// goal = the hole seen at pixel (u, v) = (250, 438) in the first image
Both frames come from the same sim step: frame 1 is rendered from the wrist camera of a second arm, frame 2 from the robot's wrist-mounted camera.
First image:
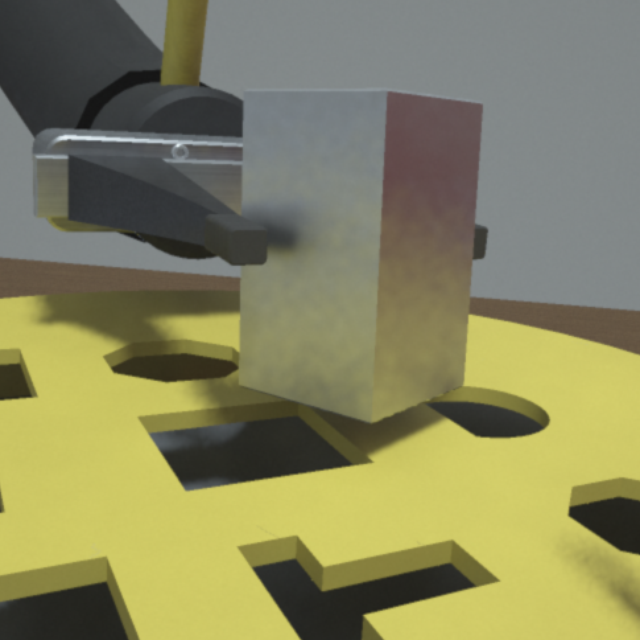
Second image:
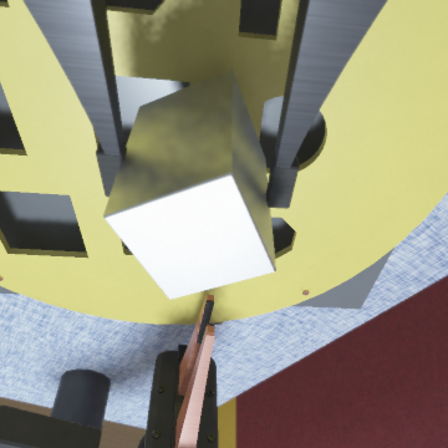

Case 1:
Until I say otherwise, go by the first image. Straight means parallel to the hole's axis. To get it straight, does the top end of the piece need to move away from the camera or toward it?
Toward

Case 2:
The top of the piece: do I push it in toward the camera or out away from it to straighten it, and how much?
In toward the camera, 2 degrees

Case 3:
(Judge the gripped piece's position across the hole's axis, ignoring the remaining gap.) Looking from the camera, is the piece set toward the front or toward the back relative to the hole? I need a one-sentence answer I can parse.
It is set toward the back.

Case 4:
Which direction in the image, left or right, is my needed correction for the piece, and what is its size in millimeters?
Left, 22 mm

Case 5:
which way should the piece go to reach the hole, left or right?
left
